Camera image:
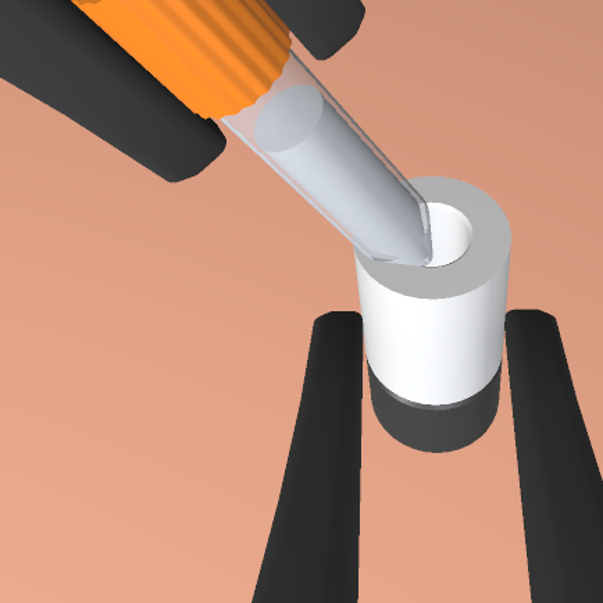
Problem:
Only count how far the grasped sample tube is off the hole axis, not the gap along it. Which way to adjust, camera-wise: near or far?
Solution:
Far.
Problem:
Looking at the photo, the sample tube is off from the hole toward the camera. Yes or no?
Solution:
Yes
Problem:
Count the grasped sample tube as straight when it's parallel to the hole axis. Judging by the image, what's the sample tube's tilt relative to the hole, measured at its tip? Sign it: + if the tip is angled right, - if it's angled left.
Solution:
25°
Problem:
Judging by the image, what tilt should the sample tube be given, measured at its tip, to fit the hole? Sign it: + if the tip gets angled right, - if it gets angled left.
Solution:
-25°
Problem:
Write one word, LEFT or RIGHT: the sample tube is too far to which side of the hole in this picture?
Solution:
LEFT
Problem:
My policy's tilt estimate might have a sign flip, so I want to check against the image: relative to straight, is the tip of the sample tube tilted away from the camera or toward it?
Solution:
The tip is tilted away from the camera.
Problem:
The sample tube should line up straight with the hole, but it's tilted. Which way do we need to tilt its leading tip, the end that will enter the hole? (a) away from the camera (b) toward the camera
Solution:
b
